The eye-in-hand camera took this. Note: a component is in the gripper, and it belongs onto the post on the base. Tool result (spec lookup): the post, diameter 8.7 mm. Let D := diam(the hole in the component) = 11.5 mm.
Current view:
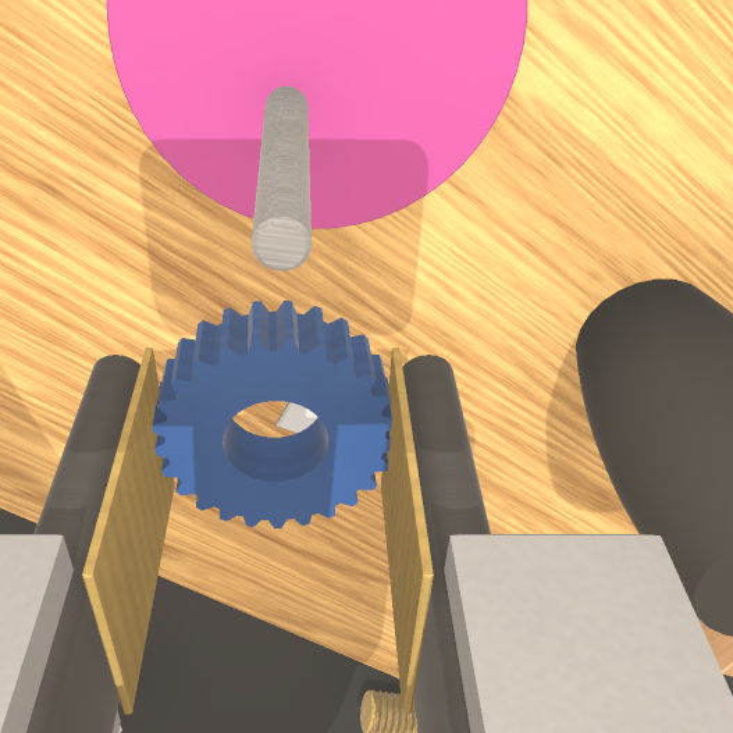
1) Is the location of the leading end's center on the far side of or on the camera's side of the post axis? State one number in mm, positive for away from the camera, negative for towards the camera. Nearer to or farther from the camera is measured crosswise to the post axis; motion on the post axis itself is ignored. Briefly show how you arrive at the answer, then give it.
Leading end at (275, 399), post at (281, 247)
Gap along the axis ≈ 30.4 mm
Pushed straight on, it lands at (280, 269)
Its miss has a component of 22.4 px away from the camera
Scale that way ≈ 6.12 px/mm
Offset = 22.4 / 6.12 = 3.7 mm
Final answer: 3.7
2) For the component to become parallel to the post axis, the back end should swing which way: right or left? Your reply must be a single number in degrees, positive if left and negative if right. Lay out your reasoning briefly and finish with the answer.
Leading end at (275, 399)
10 mm back along its center line: (275, 456)
If it were straight, that would be at (272, 458)
The difference has a component of 3.0 px right
At about 9.41 px/mm, that's 3.0 / 9.41 = 0.3 mm
Its back end leans asin(0.3 / 10) = 2° that way, so its leading end points left
Final answer: 2
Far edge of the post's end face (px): (280, 268)
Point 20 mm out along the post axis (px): (278, 324)
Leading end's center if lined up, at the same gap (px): (276, 374)
